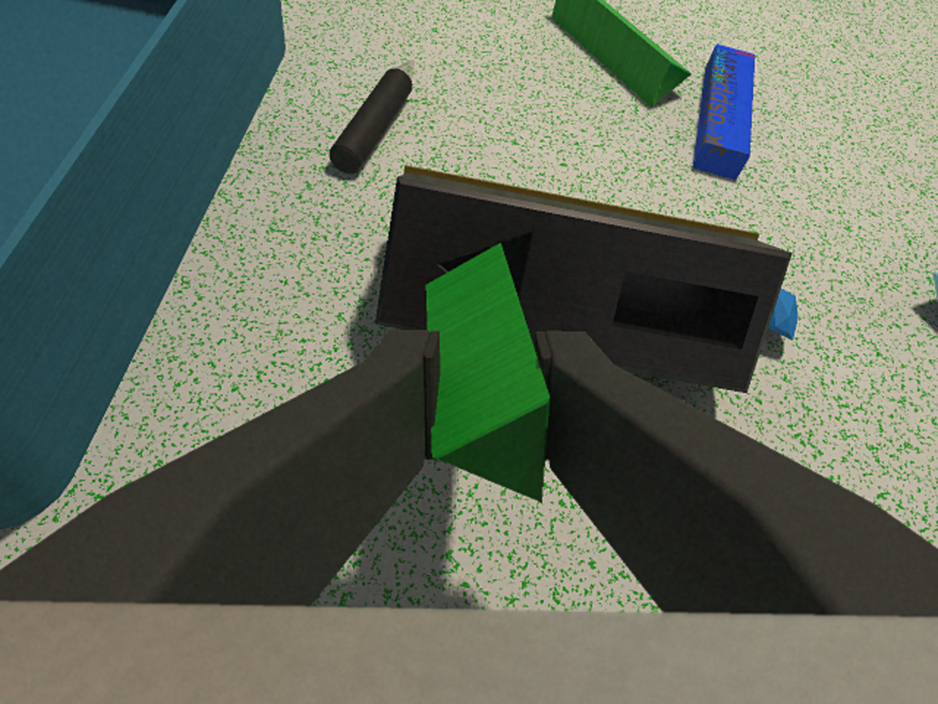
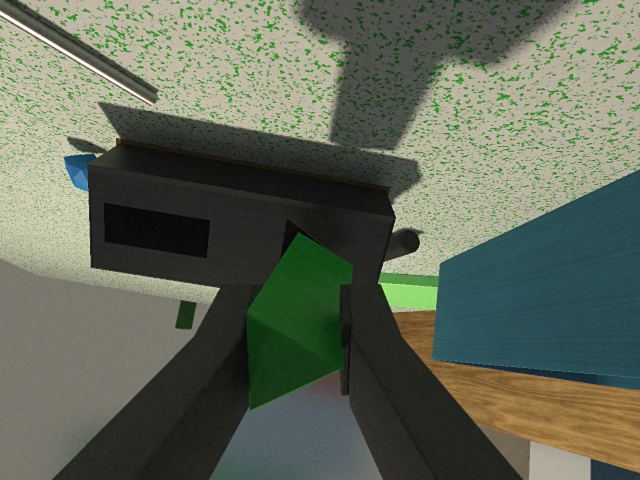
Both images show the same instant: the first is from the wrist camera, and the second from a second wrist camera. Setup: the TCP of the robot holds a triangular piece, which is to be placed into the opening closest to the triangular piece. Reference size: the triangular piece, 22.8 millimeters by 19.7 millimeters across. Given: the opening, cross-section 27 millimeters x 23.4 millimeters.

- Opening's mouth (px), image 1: (494, 275)
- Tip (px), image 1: (474, 282)
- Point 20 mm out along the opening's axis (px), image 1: (495, 289)
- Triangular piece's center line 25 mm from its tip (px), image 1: (483, 324)
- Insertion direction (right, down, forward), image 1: [0.03, -0.29, 0.96]
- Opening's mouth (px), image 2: (302, 255)
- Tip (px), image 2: (316, 263)
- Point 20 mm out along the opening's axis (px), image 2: (300, 282)
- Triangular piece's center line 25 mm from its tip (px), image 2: (308, 285)
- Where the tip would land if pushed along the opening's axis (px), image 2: (316, 253)
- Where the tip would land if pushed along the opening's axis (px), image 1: (475, 277)

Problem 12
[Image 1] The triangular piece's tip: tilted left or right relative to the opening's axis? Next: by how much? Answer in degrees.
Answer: 6° left

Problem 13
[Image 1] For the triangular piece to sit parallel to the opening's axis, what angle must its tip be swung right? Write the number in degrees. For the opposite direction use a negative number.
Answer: 6

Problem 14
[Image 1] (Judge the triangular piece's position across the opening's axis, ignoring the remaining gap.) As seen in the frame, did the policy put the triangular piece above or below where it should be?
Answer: Below

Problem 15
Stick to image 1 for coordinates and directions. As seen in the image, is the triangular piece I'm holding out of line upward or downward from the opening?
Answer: downward

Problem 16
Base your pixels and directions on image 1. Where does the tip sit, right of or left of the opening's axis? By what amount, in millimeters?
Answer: 5.3 mm left

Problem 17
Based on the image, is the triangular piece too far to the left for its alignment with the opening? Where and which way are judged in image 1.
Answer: Yes

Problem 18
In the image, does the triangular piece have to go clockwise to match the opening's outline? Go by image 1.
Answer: Yes.

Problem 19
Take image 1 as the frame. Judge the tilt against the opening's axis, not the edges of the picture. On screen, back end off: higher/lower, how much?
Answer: Lower, 12°

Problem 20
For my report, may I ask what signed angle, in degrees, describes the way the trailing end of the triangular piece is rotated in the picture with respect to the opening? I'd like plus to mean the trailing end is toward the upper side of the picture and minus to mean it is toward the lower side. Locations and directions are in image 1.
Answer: -12°

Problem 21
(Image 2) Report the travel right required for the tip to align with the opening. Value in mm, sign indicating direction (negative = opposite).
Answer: -5.3

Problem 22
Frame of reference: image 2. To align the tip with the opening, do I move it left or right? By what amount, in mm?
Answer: 5.3 mm left
